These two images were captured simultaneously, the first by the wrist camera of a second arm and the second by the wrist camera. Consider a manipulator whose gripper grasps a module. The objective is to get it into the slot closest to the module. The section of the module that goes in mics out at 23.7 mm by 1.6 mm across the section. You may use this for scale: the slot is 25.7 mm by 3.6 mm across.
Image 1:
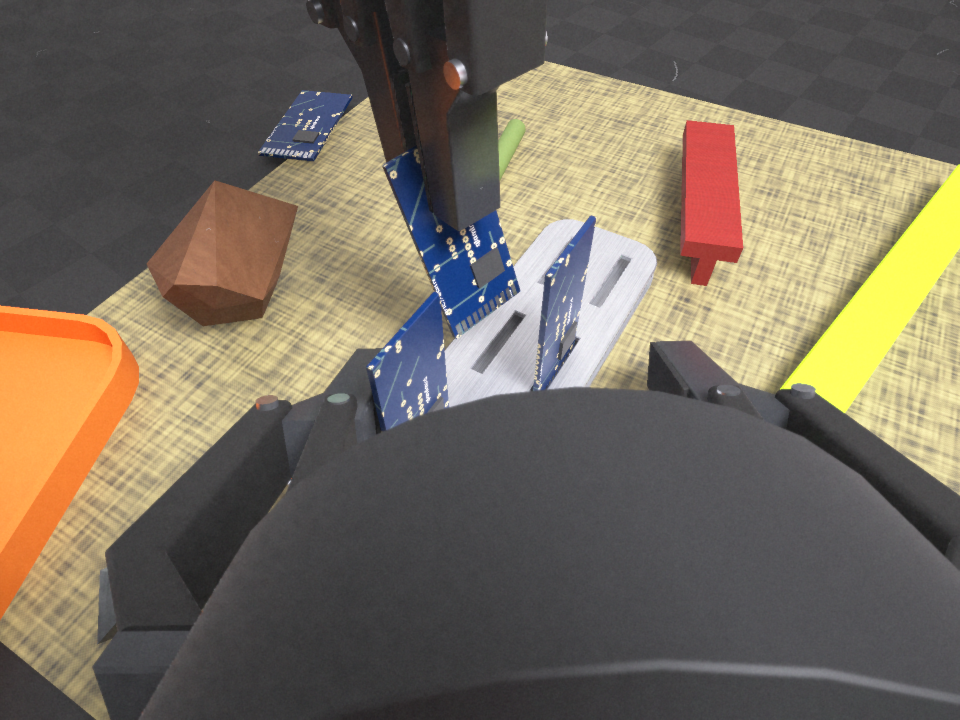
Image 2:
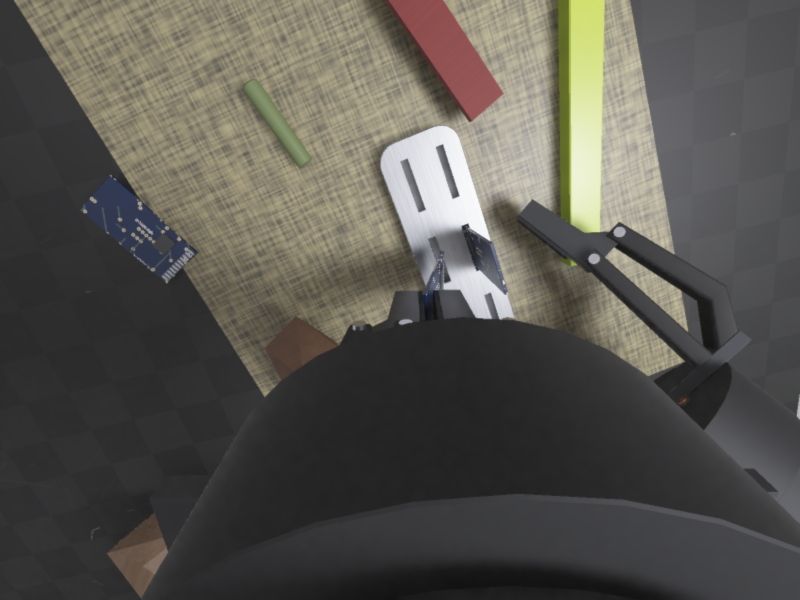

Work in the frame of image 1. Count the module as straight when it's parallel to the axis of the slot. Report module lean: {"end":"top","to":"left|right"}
{"end":"top","to":"left"}
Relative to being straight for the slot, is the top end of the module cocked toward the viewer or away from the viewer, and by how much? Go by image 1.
Away from the viewer, 9°
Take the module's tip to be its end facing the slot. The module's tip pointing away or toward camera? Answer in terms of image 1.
toward
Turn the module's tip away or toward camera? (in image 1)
away
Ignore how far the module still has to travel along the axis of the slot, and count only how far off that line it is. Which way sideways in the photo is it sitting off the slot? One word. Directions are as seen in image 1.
left
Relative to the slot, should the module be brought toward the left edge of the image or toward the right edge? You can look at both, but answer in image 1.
It should be brought toward the right edge.
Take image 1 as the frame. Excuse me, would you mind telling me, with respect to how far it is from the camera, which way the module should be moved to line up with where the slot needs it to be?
Farther from the camera
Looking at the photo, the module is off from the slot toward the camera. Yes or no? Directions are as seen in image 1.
Yes
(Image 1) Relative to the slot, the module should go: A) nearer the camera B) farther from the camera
B
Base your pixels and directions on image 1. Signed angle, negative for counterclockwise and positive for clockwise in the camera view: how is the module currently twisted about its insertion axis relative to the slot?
19°
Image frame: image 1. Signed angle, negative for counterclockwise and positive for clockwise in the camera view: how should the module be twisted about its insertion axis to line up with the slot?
-19°
